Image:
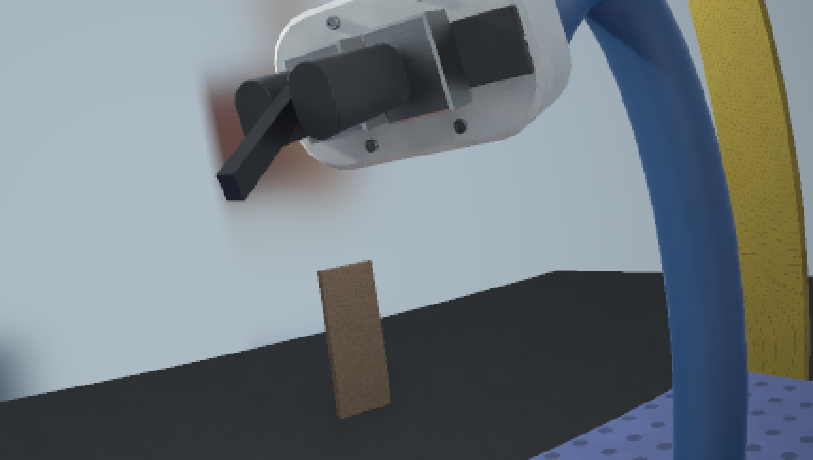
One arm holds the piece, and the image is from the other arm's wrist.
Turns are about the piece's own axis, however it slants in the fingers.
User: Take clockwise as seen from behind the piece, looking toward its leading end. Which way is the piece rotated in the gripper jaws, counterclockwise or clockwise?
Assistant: counterclockwise
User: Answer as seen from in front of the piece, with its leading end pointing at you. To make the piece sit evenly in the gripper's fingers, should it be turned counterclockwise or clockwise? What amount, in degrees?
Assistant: counterclockwise, 11 deg
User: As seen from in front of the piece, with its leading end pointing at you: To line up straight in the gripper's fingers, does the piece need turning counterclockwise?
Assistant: yes
